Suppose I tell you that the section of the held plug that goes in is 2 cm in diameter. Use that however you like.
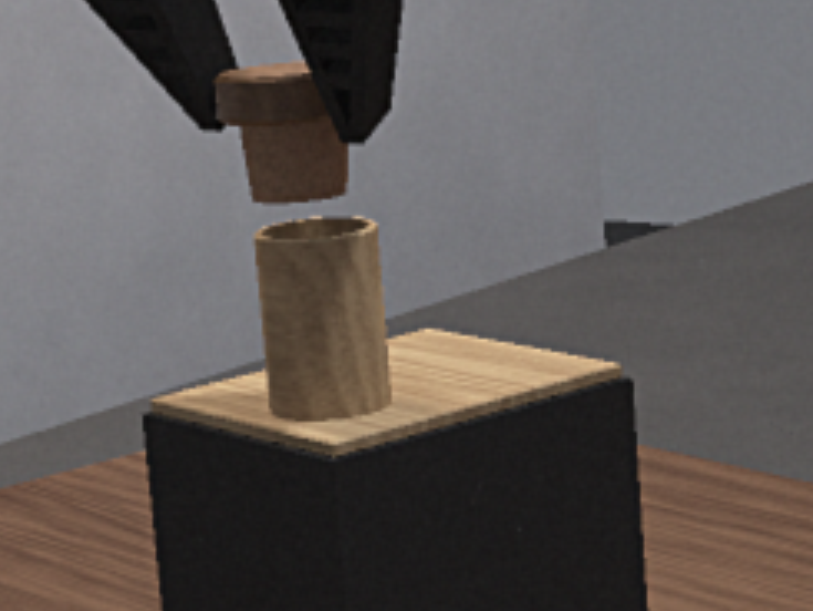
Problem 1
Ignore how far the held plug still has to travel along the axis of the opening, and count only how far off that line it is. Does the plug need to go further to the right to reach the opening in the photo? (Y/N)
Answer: Y
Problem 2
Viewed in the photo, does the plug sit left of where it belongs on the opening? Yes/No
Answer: Yes
